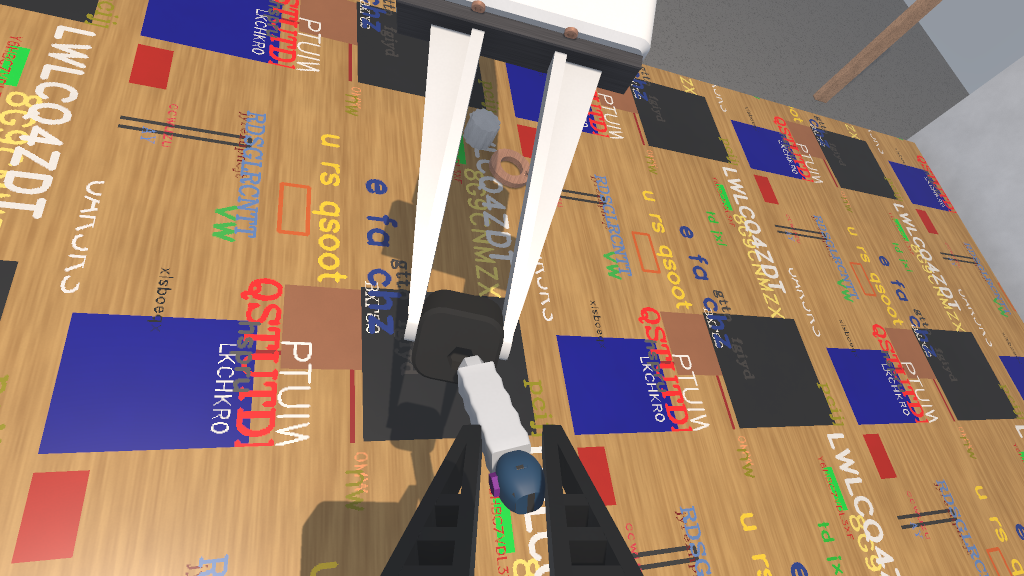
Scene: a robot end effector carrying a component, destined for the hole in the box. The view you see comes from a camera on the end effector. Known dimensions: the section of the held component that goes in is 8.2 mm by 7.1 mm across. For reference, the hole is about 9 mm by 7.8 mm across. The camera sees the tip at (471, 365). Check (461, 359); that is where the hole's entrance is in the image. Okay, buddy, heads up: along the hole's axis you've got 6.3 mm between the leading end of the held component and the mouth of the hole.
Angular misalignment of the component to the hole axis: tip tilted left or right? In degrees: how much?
left, 17°
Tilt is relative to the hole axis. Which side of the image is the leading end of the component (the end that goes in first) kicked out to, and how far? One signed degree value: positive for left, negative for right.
17°
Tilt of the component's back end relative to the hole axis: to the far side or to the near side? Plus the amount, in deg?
far side, 10°
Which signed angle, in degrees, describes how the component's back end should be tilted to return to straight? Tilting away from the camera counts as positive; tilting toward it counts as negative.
-10°
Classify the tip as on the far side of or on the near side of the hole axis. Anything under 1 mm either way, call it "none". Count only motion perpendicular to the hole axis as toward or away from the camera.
near side
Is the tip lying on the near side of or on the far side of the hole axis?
near side
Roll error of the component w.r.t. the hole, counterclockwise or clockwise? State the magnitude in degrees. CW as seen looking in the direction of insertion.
counterclockwise, 15°
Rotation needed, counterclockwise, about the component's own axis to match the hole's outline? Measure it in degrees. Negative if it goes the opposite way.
-15
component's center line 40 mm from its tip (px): (515, 469)
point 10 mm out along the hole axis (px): (459, 375)
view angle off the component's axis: 42°
